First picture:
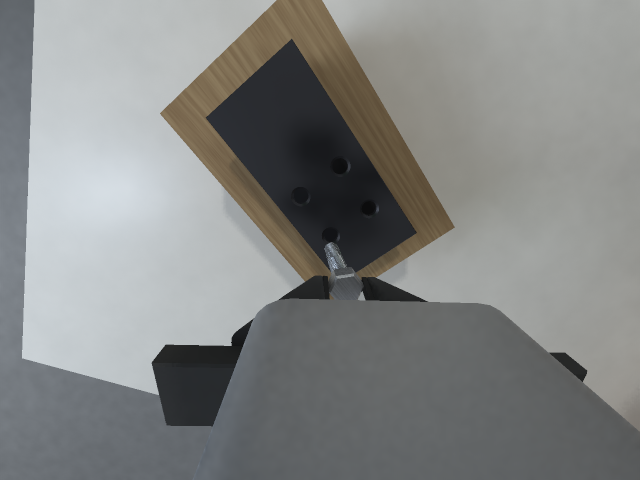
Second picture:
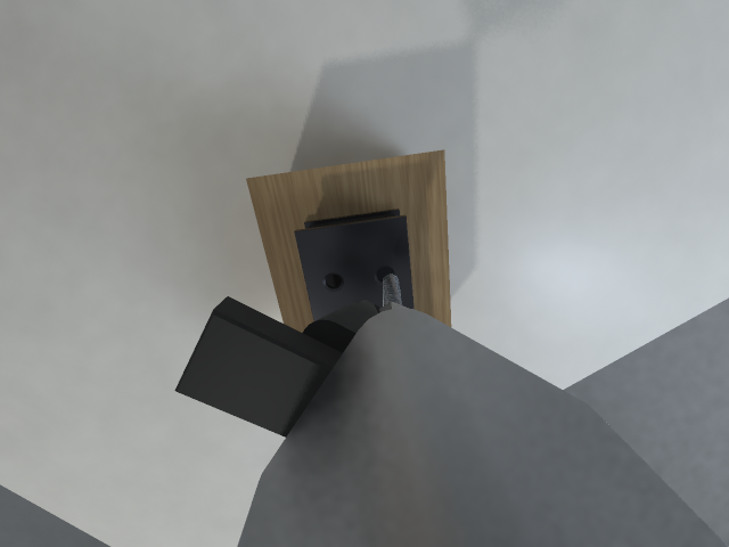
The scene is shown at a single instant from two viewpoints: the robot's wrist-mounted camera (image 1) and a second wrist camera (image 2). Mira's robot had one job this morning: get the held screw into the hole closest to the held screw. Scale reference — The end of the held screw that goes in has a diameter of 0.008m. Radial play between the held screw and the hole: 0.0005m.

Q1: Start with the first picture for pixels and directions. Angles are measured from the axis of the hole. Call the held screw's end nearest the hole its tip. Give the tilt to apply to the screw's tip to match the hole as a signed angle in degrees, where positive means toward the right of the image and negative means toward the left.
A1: +4°
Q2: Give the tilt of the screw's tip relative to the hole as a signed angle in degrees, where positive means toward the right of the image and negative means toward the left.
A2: -4°
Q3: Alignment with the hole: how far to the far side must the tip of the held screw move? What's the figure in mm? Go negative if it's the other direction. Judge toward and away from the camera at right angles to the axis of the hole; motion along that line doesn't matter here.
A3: -3
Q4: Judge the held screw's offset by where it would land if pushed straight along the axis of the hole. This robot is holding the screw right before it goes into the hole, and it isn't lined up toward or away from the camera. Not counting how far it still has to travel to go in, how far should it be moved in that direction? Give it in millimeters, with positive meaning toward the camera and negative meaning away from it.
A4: +3 mm
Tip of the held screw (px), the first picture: (331, 248)
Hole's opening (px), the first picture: (330, 236)
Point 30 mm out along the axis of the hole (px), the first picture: (334, 255)
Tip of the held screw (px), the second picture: (390, 281)
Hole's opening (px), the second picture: (384, 275)
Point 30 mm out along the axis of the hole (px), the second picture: (389, 298)
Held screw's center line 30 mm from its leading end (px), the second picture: (392, 307)
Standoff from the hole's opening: 14 mm
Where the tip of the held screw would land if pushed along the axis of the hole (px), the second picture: (388, 271)
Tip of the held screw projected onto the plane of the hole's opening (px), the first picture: (330, 240)
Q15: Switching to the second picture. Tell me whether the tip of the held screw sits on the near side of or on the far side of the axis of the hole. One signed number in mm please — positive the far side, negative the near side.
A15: -2
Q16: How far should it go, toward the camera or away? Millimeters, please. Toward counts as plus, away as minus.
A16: -2 mm
